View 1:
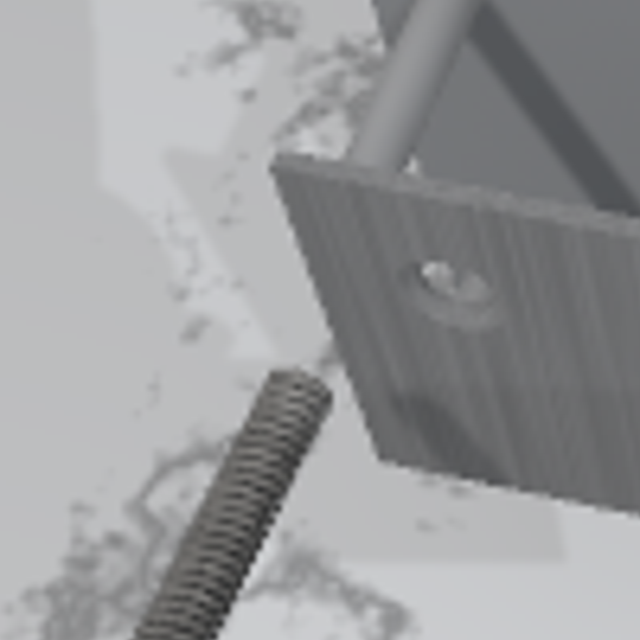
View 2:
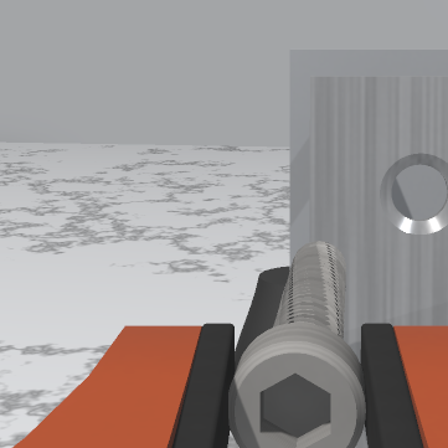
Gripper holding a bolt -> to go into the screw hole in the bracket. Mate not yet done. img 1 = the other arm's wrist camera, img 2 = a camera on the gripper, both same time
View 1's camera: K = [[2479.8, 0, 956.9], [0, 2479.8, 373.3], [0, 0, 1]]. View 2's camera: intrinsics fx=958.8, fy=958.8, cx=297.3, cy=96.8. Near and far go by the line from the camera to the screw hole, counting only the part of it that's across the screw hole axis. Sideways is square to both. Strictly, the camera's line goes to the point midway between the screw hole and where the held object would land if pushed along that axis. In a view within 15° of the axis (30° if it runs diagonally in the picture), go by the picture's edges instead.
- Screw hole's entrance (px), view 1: (452, 296)
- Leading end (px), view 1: (302, 385)
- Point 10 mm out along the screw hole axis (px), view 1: (410, 395)
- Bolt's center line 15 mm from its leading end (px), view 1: (226, 536)
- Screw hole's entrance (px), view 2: (420, 194)
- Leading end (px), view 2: (318, 266)
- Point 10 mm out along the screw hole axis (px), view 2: (431, 209)
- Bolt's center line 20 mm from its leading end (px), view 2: (310, 319)
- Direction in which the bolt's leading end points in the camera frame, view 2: [0.06, -0.06, 1.00]
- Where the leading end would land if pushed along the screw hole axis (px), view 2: (318, 252)
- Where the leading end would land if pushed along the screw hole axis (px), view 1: (334, 315)

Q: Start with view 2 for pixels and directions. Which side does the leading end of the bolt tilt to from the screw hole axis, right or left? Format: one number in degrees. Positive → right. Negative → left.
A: +3

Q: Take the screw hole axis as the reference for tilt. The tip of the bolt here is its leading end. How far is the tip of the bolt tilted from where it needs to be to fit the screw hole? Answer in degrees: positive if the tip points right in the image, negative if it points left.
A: +3°

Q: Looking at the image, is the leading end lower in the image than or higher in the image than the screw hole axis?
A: Lower

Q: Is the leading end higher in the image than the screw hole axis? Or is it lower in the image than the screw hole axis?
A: Lower
